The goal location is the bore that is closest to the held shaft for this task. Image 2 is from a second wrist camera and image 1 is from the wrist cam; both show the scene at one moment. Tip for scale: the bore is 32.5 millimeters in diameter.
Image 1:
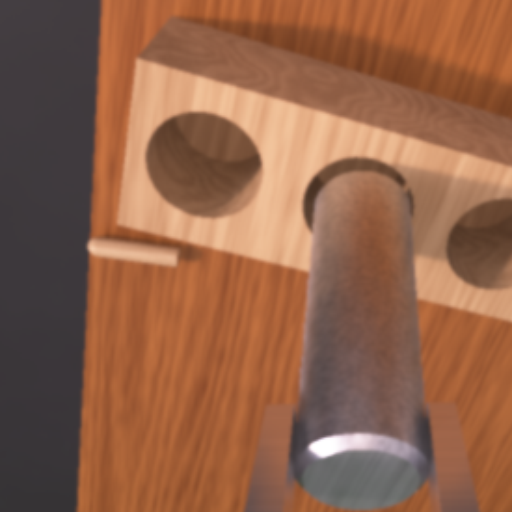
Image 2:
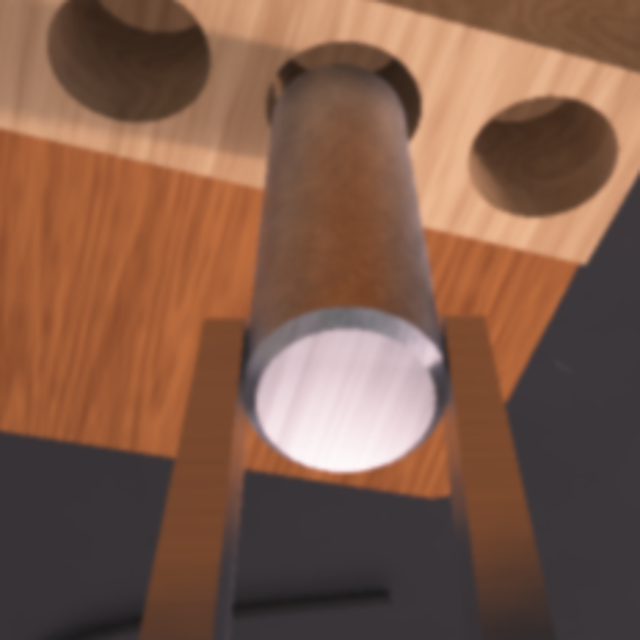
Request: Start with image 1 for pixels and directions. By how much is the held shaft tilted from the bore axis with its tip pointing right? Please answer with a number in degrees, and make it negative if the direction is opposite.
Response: 1
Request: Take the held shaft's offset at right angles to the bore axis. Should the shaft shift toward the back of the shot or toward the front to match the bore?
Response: Toward the back
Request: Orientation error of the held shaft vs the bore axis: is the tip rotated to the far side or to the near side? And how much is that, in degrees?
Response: 9° to the near side
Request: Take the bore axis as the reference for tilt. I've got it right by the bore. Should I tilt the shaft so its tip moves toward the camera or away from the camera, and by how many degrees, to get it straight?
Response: Tip away from the camera, 9°
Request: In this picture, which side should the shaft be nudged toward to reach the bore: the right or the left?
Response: It should be nudged toward the left.
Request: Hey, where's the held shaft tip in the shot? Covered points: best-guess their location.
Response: (362, 206)
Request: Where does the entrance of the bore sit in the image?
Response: (358, 208)
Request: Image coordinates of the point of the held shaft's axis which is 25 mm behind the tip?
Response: (362, 265)
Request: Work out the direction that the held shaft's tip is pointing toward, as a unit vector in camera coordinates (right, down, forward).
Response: [0.00, -0.71, 0.71]
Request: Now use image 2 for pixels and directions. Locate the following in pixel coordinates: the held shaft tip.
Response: (338, 122)
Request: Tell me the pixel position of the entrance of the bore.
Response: (344, 109)
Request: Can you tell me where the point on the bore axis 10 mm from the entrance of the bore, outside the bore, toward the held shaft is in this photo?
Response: (344, 136)
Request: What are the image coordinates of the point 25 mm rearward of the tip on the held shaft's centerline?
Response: (339, 178)
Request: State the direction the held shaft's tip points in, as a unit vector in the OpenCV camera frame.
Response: [-0.03, -0.44, 0.90]
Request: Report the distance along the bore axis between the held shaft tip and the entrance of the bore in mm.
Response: 2.1 mm
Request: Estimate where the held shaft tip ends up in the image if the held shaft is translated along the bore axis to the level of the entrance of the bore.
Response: (338, 116)
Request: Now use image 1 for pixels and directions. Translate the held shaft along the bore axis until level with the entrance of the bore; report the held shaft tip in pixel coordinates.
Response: (362, 202)
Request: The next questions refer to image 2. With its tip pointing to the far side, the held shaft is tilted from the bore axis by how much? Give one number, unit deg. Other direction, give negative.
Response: 9
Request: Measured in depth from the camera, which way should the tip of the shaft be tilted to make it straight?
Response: Toward the camera
